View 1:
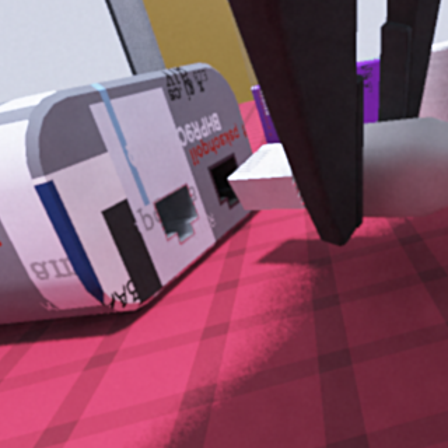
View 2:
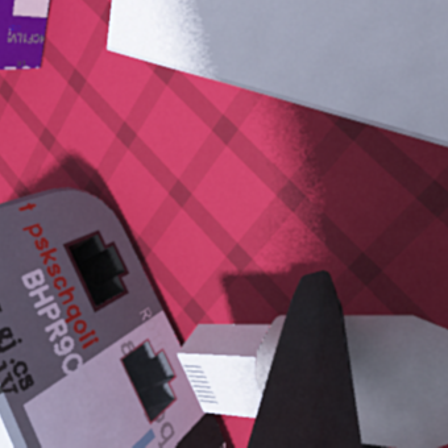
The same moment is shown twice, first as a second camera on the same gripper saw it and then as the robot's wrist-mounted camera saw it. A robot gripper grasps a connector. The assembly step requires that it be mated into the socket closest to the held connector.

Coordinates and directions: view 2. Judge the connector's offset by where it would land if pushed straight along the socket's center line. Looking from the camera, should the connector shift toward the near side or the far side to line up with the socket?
Far side
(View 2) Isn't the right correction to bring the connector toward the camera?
No
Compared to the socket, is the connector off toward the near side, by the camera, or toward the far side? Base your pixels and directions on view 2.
Toward the near side, 3.9 mm.
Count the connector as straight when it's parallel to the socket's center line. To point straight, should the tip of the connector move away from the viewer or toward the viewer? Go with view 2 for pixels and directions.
away
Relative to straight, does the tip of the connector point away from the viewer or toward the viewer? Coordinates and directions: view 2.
toward
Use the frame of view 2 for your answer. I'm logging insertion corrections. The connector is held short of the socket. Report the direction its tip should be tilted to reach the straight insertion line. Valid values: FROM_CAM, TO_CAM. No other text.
FROM_CAM
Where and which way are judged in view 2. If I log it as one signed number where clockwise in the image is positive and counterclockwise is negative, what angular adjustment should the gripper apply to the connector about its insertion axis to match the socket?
14.9°
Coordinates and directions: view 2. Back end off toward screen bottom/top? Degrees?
Toward screen bottom, 17.0°
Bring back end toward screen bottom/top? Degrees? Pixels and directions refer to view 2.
Toward screen top, 17.0°
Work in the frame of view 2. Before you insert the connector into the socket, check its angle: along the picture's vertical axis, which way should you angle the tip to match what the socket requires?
Down
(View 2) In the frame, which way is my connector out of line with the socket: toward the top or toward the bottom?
bottom
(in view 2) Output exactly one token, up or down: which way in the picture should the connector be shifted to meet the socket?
up
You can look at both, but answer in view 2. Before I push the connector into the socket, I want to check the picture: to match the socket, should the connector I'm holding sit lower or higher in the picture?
higher
